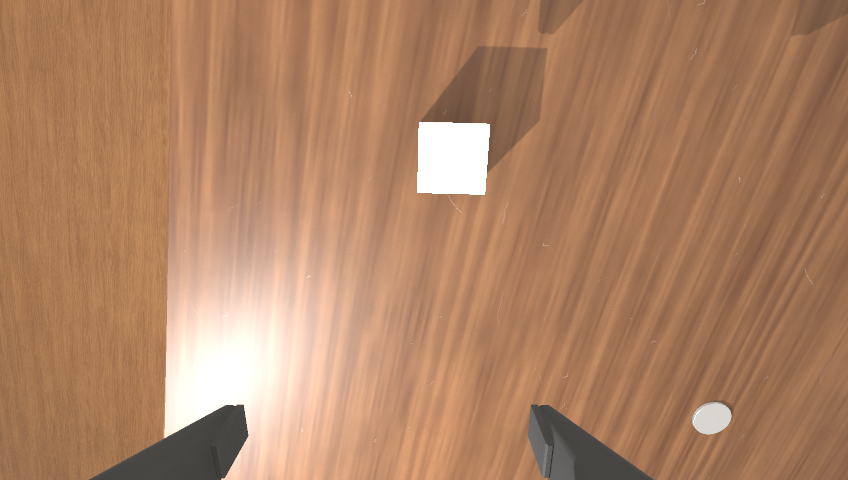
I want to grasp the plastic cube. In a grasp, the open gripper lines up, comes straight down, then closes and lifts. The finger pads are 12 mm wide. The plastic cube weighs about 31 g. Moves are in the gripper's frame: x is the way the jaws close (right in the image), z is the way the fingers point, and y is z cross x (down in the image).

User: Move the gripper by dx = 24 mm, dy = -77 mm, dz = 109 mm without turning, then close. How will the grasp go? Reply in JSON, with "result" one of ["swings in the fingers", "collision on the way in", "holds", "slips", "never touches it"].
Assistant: {"result": "holds"}

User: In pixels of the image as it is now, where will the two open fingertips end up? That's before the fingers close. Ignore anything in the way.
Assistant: (365, 143) and (530, 144)

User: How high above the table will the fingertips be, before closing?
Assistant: 8 mm

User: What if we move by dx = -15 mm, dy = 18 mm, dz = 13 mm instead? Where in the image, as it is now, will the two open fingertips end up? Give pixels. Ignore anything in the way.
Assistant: (226, 434) and (472, 434)

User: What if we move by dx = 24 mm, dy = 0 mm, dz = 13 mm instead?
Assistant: (335, 391) and (589, 391)

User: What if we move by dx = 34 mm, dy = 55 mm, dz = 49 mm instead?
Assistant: (380, 439) and (563, 438)

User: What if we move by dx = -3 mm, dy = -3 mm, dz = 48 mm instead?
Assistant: (288, 330) and (492, 331)

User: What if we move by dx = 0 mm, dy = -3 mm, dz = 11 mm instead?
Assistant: (260, 386) and (520, 387)

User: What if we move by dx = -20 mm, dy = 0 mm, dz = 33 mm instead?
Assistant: (231, 357) and (454, 357)

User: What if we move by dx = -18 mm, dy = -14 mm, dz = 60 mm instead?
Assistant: (262, 294) and (455, 294)

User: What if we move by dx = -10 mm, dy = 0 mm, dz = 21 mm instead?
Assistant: (246, 375) and (486, 375)
